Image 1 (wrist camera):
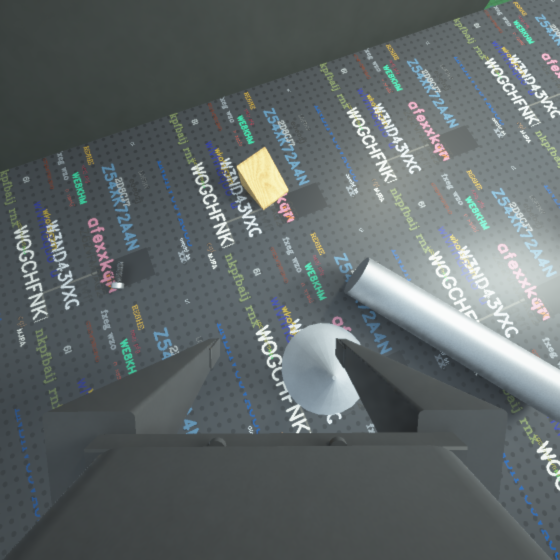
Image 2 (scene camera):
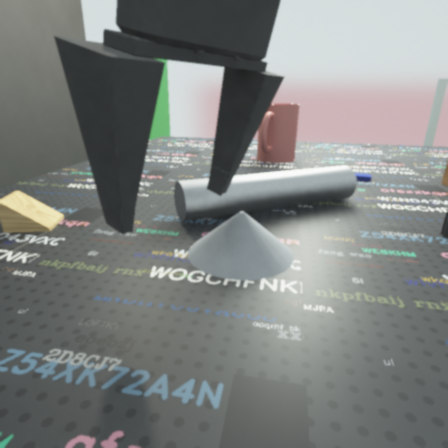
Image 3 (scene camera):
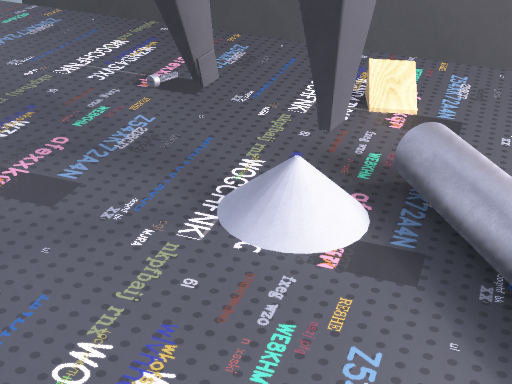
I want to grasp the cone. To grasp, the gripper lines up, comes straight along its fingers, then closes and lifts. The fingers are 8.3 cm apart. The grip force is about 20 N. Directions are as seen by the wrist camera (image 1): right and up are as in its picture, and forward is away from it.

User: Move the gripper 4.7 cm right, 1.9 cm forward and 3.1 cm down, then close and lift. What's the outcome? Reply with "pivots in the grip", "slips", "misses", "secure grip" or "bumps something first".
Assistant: slips

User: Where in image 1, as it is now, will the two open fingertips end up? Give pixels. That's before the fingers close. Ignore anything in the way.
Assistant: [285, 376] and [387, 376]
